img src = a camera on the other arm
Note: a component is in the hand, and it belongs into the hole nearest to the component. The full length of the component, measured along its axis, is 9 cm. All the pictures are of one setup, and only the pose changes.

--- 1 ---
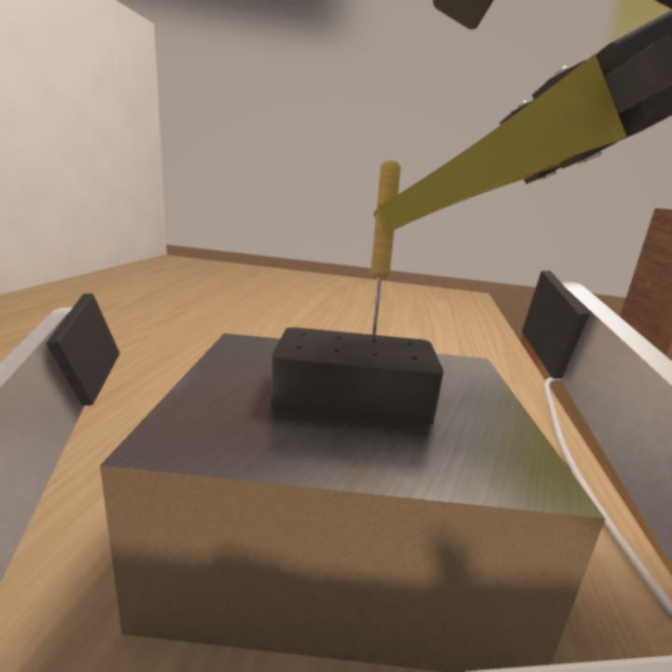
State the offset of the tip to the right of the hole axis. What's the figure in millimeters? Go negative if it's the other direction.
-0.6
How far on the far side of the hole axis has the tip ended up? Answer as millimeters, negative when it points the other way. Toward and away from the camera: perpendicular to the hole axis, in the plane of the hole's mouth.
-1.1
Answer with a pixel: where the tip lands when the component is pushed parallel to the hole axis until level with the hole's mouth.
(373, 341)
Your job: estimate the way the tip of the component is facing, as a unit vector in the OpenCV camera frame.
[-0.08, 0.98, 0.16]

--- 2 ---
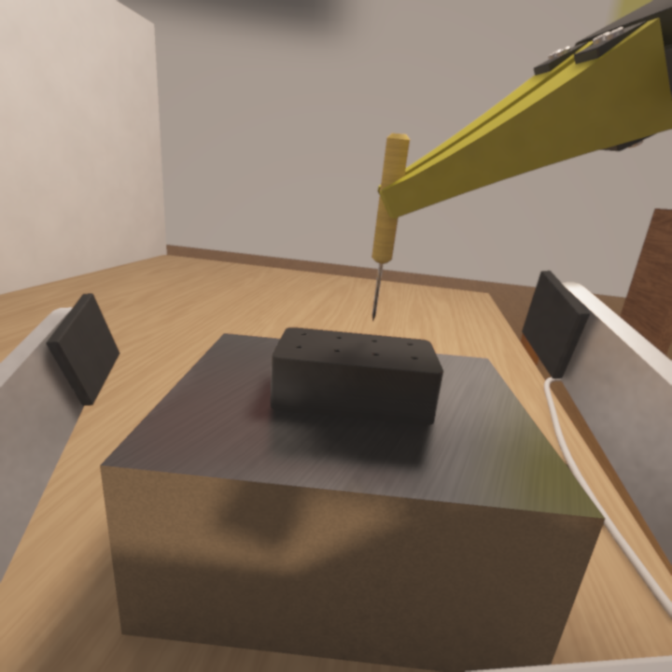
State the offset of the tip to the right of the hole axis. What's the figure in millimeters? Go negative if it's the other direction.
-2.0
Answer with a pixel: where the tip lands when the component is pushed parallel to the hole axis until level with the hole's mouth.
(370, 340)
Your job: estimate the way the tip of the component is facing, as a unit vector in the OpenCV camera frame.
[-0.09, 0.89, 0.44]

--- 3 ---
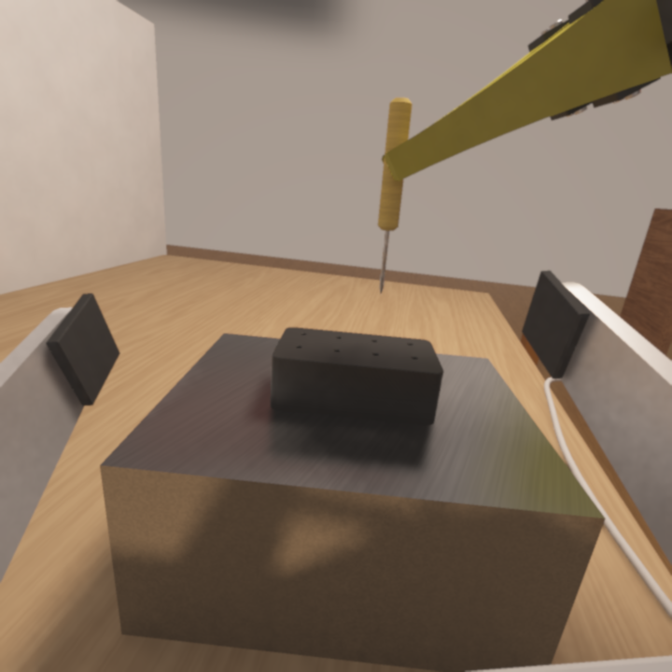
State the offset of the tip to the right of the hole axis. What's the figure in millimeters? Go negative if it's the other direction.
+0.3
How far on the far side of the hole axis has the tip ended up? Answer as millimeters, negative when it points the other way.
+1.3
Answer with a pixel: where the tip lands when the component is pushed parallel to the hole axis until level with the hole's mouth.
(375, 340)
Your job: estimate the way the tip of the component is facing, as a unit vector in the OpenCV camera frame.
[-0.07, 0.94, 0.34]

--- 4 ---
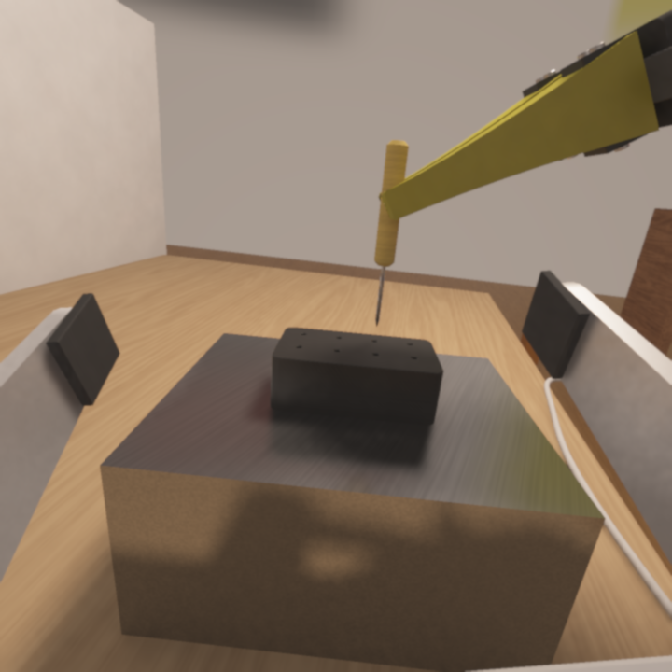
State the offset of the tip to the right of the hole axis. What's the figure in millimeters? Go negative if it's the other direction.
+0.2
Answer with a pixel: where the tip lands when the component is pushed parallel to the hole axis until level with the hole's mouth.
(374, 340)
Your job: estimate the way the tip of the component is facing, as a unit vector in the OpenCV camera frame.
[-0.08, 0.94, 0.33]

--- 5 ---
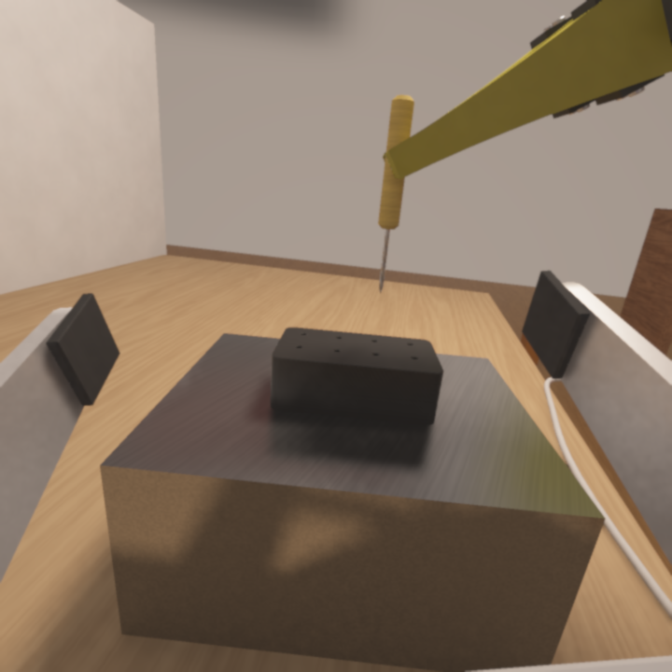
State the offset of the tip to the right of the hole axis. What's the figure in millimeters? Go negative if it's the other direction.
0.0
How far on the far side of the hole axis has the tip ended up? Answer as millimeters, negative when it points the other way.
0.0
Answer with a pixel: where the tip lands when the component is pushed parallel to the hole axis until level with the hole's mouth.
(374, 340)
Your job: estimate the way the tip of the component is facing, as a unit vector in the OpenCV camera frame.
[-0.08, 0.94, 0.34]

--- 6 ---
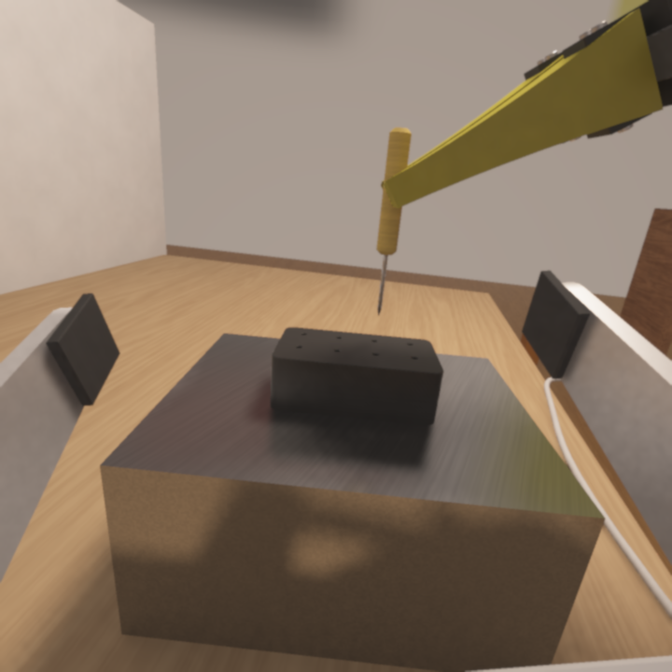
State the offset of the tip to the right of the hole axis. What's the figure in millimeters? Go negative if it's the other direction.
+0.5
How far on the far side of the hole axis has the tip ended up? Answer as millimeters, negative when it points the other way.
+1.9
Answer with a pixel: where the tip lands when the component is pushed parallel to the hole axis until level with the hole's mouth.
(375, 339)
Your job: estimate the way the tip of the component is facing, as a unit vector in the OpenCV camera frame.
[-0.08, 0.94, 0.34]
